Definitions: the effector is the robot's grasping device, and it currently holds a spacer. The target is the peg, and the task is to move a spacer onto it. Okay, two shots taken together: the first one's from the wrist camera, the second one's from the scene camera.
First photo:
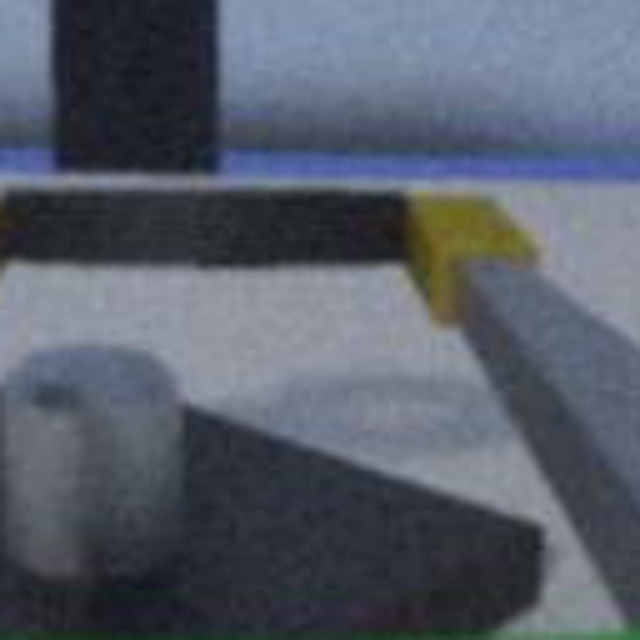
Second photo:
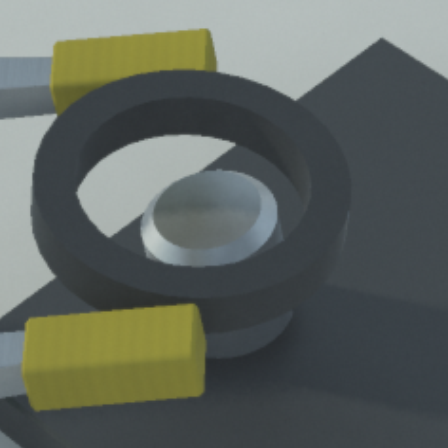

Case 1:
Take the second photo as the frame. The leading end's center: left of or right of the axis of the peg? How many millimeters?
2.5 mm left
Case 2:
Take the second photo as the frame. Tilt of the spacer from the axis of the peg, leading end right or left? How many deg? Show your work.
Leading end at (190, 217)
10 mm back along its center line: (195, 166)
If it were straight, that would be at (178, 166)
The difference has a component of 16.3 px right
At about 7.64 px/mm, that's 16.3 / 7.64 = 2.1 mm
Its upper end leans asin(2.1 / 10) = 12° that way, so its leading end points left
Answer: 12° left
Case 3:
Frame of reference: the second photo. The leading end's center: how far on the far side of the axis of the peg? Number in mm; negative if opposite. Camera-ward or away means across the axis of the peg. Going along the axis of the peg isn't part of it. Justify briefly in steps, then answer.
The second photo: leading end at (190, 217), peg at (207, 209)
The first photo: leading end at (204, 262), peg at (88, 364)
Let g be the gap along the axis, d the offset away from the second photo's camera, and s the offset to the right in the second photo
s ≈ -2.5 mm
In the second photo it looks -0.5 mm out along the axis: 0.7 g + 0.71 d = -0.5
In the first photo it looks 10.5 mm out along the axis: 0.95 g - 0.04 d + 0.31 s = 10.5
Solving: g = 11.4 mm, d = -11.9 mm
Answer: -11.9
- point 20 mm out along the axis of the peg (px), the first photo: (85, 181)
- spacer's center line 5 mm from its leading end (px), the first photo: (204, 214)
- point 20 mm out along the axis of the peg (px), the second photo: (185, 108)
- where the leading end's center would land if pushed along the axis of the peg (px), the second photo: (202, 274)
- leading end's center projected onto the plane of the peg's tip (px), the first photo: (203, 365)
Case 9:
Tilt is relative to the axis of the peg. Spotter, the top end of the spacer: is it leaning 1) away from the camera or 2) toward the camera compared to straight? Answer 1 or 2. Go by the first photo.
1
